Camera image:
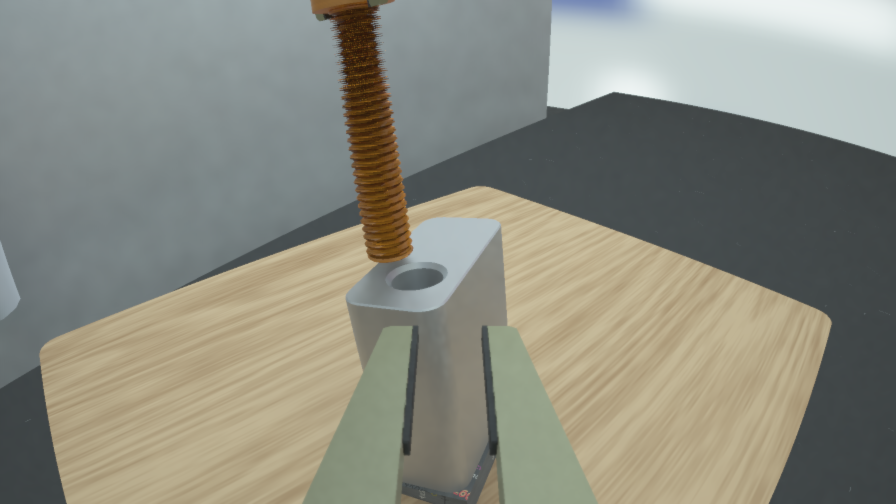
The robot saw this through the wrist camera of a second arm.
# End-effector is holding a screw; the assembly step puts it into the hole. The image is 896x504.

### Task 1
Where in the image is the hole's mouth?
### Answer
[416, 275]

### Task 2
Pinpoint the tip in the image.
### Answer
[390, 253]

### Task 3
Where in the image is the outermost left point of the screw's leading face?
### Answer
[369, 257]

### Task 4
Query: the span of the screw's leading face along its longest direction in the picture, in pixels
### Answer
43

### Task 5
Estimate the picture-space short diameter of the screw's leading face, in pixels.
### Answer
17

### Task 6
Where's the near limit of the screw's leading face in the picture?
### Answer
[391, 262]

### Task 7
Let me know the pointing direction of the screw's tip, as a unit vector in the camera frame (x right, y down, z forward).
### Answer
[0.11, 0.90, 0.42]

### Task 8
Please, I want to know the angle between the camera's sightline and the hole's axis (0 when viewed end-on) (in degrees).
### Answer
64.0

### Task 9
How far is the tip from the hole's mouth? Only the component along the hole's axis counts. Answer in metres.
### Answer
0.0054 m

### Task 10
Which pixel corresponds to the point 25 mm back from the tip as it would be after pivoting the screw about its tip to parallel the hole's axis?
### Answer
[381, 196]

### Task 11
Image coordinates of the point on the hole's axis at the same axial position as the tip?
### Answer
[414, 263]

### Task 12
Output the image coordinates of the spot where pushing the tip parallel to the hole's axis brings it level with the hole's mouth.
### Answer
[392, 265]

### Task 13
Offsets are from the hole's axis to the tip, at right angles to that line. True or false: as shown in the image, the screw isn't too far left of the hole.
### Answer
False

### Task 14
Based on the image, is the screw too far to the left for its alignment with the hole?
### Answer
Yes

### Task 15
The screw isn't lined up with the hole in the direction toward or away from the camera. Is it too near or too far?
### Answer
Too far

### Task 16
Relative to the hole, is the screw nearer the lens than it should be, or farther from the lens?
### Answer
Farther
